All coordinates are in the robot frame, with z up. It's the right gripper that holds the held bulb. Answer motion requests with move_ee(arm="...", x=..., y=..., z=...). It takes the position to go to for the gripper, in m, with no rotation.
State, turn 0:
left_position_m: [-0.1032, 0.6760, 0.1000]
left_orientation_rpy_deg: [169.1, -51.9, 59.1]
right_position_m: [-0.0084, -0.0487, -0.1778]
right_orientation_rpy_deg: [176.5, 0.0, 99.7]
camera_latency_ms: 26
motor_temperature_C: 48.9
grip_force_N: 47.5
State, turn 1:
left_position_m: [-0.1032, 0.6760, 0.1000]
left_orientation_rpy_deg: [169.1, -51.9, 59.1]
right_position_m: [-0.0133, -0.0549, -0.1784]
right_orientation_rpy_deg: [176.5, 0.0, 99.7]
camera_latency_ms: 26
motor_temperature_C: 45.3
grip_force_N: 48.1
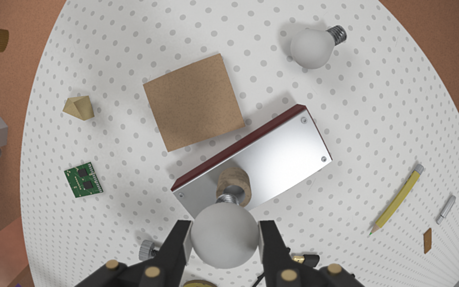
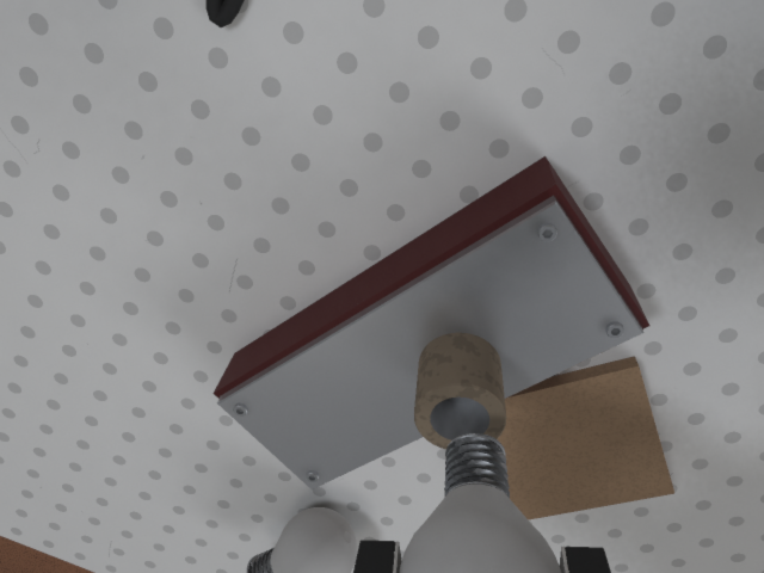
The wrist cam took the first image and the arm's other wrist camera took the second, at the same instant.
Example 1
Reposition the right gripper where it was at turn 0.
move_ee(arm="right", x=-0.0084, y=-0.0487, z=-0.1778)
